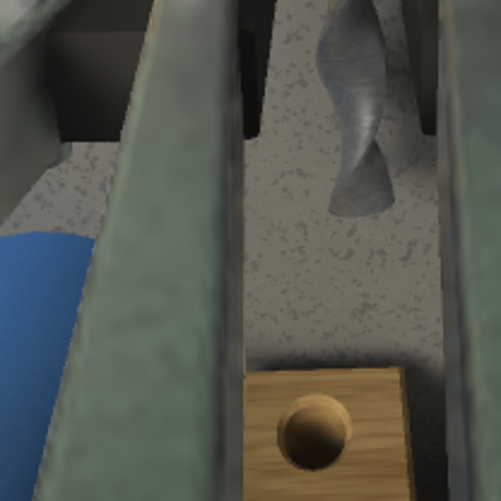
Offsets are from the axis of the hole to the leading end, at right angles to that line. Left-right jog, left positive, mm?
10.3 mm

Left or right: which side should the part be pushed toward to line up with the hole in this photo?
left

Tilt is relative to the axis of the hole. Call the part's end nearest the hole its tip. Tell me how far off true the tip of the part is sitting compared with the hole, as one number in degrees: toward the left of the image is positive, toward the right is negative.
-2°

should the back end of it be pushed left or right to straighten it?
right
